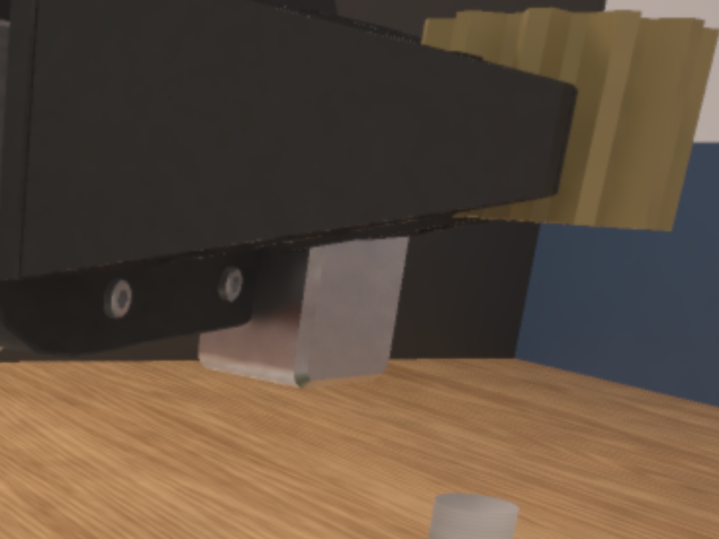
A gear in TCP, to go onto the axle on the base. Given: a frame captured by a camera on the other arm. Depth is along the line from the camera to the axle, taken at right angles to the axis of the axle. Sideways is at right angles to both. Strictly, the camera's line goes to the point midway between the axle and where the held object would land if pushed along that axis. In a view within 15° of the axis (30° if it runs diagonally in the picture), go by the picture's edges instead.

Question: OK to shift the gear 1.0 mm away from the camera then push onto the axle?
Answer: Not yet. That move goes the wrong way. Tilt the gear's back end 2° toward the camera, pivoting on its leading end. Shift the gear 1.0 mm toward the camera. Then push it straight on.
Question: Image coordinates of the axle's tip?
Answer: (476, 503)
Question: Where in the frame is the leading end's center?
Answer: (526, 220)
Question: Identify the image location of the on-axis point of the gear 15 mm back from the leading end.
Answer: (554, 86)
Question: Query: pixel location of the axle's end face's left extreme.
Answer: (435, 497)
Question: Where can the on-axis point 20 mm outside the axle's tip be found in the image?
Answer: (507, 345)
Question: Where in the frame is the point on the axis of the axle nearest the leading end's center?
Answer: (531, 221)
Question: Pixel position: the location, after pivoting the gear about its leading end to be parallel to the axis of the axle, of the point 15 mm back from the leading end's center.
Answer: (552, 85)
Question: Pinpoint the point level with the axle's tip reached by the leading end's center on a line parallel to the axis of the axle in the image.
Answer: (472, 501)
